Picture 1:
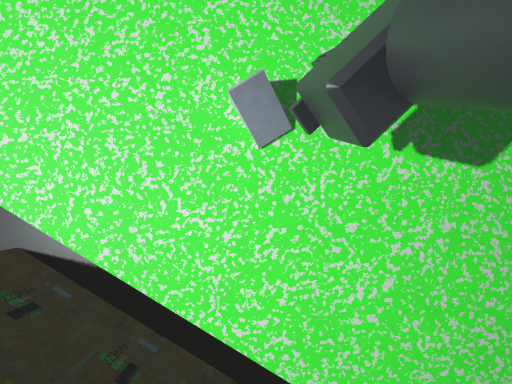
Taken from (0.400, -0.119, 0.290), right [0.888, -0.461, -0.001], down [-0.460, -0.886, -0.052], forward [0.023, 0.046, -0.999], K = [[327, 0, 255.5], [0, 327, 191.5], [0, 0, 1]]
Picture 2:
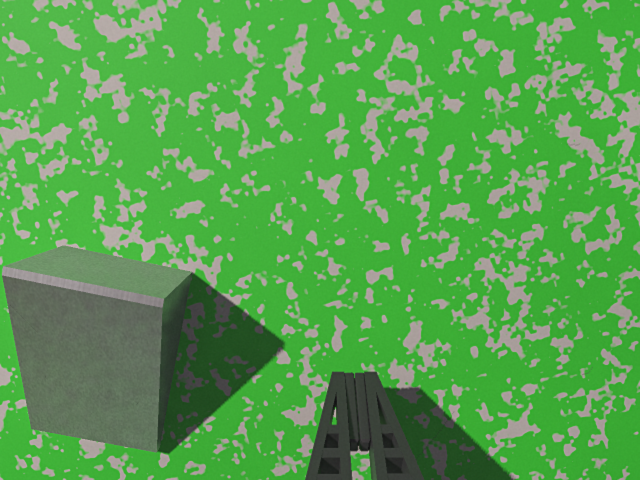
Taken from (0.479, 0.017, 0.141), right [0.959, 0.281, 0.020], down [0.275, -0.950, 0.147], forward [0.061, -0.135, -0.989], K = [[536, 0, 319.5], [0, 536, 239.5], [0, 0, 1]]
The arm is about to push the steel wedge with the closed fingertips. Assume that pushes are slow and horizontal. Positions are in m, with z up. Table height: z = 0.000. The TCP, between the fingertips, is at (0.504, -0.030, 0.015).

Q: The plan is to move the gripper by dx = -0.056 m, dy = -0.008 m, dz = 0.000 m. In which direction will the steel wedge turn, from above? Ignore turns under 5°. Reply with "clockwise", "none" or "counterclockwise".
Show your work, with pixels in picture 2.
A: The push goes from (353, 377) to (123, 346).
In picture 2, it goes mostly left.
The center of mass is at (103, 337). Projected to the push's height, it's at (95, 343).
The push's line passes through the center of mass.
Pushing left, through the center of mass, slides it with almost no turn.
Answer: none
